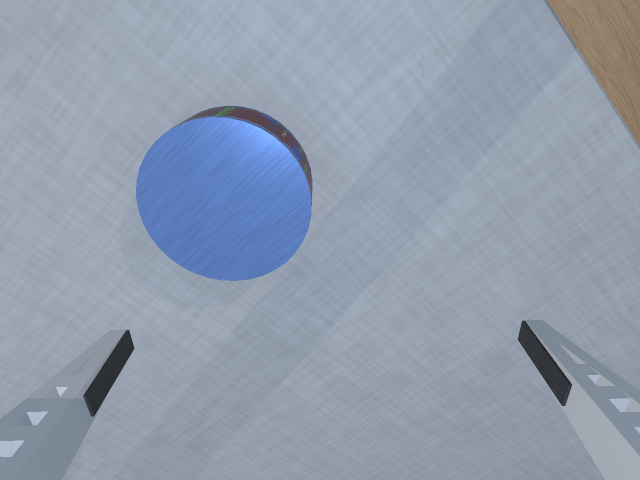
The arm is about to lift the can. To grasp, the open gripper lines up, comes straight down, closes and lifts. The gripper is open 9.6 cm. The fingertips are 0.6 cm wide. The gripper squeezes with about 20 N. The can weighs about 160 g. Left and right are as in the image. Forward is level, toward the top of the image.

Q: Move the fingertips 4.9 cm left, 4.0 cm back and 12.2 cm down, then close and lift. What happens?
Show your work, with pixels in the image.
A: Open fingertips: (149, 252) and (320, 248)
Their height above the table: 1.8 cm
Way in: clear.
The fingers overlap it by 1.7 cm from their tips.
They meet a corner or a slope.
That's too steep for friction to hold.
Answer: It slips out as the fingers close.

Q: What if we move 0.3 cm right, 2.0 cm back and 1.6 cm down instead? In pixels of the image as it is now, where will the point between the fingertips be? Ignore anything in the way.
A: (333, 352)

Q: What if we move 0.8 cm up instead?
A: (325, 355)
